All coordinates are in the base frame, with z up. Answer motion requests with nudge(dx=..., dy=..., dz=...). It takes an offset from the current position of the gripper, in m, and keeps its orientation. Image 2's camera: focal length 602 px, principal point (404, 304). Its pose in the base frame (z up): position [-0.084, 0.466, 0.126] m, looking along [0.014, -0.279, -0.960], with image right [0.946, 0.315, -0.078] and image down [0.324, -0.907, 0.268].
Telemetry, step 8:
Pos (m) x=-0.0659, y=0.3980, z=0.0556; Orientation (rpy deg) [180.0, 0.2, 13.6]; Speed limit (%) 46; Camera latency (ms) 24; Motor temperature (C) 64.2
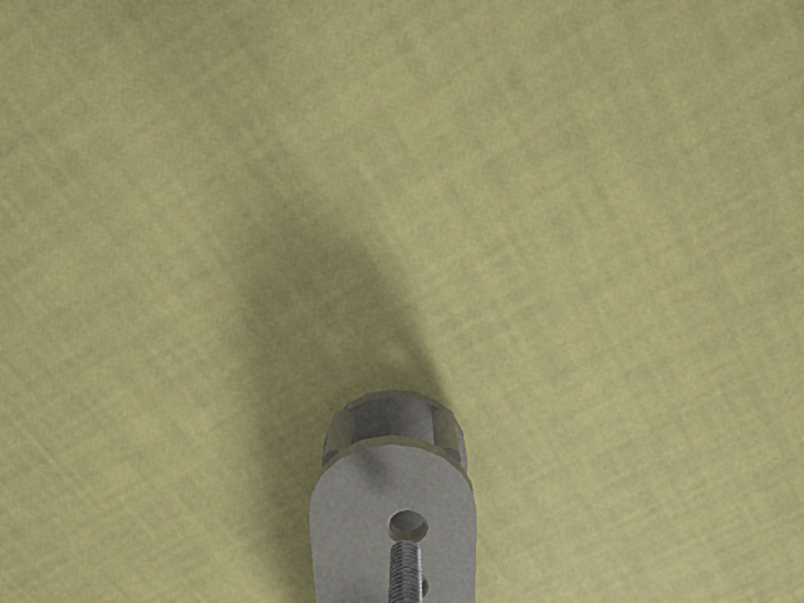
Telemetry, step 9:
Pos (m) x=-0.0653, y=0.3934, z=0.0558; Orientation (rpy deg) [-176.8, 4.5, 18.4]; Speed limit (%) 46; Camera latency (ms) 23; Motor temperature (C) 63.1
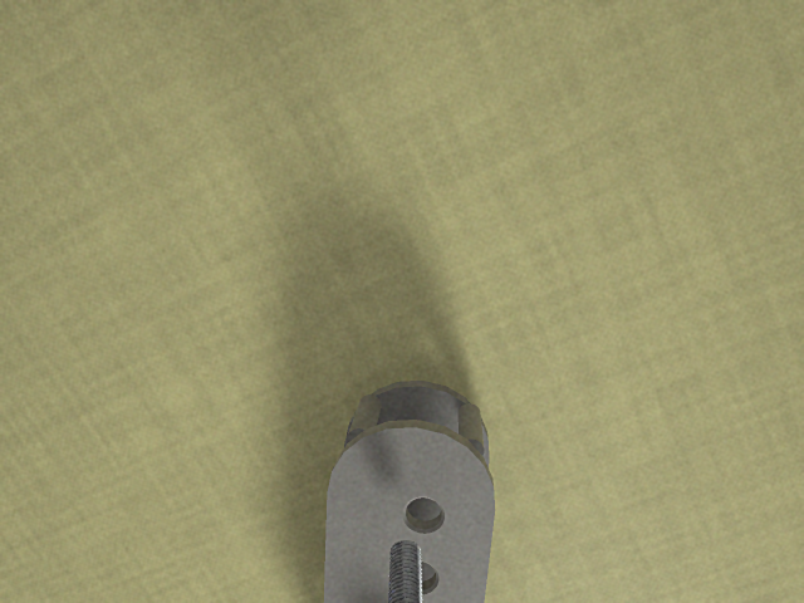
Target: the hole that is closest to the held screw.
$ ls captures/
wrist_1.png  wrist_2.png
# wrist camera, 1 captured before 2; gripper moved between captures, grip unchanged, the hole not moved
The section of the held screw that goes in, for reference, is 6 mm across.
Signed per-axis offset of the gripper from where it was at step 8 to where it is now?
x=0.0006, y=-0.0046, z=0.0002
